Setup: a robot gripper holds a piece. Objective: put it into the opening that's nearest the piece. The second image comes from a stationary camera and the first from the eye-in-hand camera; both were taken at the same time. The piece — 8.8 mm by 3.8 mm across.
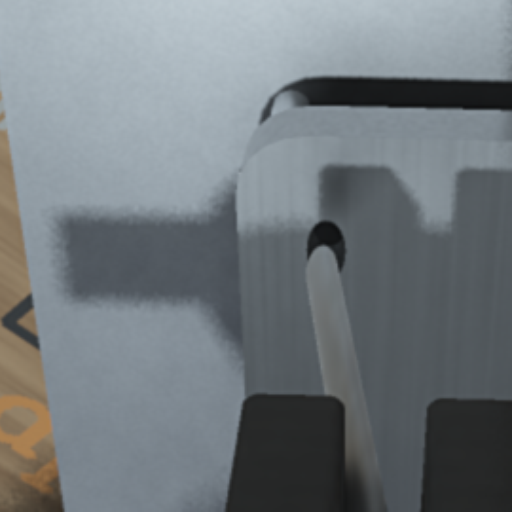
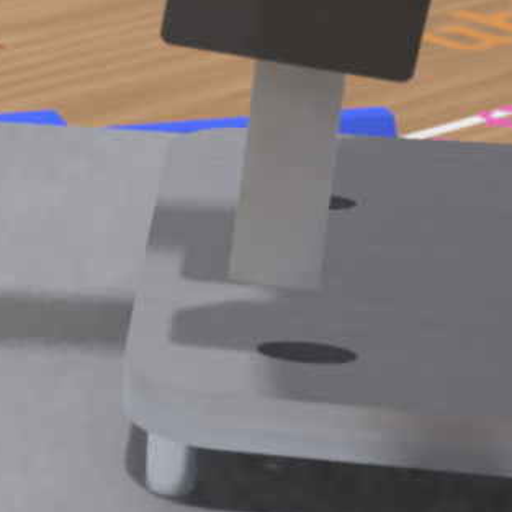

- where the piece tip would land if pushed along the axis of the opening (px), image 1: [326, 227]
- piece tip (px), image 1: [321, 273]

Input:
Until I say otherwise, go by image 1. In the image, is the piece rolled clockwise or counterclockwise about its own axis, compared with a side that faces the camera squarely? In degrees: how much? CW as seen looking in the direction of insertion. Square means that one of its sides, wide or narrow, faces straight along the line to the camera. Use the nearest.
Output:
clockwise, 7°
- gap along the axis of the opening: 7.4 mm
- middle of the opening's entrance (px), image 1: [326, 251]
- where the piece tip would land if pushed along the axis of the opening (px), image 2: [268, 348]
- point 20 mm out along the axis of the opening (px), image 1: [311, 390]

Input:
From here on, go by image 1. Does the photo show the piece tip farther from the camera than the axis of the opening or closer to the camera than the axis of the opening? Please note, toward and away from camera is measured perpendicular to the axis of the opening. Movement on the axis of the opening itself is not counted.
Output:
closer
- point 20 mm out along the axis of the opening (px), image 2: [323, 167]
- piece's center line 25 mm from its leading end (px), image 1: [360, 480]
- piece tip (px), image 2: [273, 282]
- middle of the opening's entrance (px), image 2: [306, 352]

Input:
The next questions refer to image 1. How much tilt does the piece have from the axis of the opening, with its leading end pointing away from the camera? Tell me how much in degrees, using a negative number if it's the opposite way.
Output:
-1

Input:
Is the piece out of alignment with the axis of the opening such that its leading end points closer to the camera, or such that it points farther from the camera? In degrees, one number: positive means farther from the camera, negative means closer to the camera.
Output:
-1

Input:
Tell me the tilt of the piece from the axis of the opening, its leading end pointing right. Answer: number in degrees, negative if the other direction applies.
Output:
-14

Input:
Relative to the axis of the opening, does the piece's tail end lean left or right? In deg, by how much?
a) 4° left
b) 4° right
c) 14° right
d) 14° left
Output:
c

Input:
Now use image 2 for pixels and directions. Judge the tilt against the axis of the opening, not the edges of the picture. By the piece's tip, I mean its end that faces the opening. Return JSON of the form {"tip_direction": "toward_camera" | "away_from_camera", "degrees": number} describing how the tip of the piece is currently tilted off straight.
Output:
{"tip_direction": "toward_camera", "degrees": 13}
